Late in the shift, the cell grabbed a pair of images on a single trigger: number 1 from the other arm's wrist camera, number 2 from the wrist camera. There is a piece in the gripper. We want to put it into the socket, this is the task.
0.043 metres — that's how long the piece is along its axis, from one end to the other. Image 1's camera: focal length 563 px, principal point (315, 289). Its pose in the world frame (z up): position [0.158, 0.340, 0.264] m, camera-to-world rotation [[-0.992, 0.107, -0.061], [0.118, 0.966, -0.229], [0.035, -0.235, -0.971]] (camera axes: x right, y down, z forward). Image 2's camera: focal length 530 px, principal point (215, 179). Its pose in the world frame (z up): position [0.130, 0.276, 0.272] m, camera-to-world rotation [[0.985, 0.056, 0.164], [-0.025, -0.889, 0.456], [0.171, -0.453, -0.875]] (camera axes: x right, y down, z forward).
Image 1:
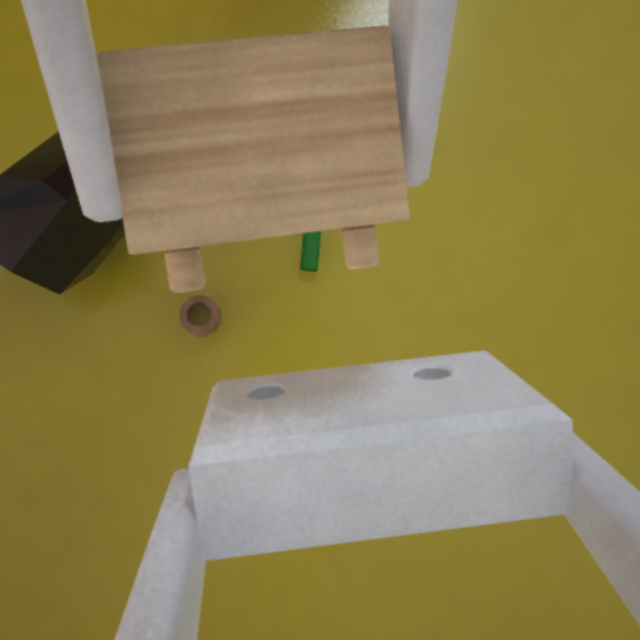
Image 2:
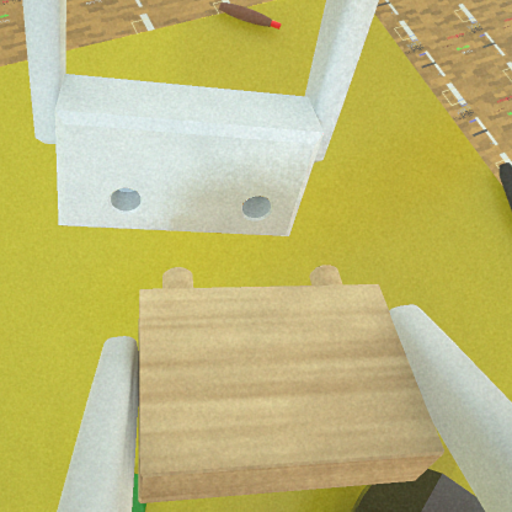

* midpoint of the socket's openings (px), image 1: (349, 381)
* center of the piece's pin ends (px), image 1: (277, 278)
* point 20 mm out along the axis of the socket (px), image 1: (340, 283)
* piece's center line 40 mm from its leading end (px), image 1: (248, 64)
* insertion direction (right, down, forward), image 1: [0.09, 0.98, 0.19]
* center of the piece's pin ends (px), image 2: (251, 273)
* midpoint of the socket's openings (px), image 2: (192, 205)
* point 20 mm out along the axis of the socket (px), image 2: (198, 263)
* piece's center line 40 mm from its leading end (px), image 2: (287, 463)
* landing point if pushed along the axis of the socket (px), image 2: (239, 207)
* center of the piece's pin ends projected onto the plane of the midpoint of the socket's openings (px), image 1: (289, 388)
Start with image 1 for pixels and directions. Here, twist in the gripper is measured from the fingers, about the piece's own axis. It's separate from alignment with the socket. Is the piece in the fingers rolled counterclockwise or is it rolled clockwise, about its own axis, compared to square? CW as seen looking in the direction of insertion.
clockwise
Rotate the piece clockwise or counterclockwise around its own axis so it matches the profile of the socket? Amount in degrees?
clockwise, 2.9°
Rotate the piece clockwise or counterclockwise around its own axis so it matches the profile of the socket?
clockwise
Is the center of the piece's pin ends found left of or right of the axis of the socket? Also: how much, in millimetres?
left, 12.1 mm
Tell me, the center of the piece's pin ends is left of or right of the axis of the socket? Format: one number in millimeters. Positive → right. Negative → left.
-12.1
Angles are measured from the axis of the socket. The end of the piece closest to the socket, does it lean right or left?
It leans right.
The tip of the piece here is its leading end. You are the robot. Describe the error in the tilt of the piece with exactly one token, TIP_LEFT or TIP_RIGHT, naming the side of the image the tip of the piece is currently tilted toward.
TIP_RIGHT
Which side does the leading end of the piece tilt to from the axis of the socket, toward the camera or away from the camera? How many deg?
toward, 4.6°
